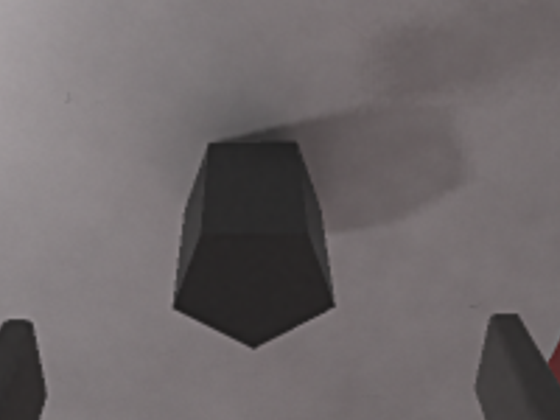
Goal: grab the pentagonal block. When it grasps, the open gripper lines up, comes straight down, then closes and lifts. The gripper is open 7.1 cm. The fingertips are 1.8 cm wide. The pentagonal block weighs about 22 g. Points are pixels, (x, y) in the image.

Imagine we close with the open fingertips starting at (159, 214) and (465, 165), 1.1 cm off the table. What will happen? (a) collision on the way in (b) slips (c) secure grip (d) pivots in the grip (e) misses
c
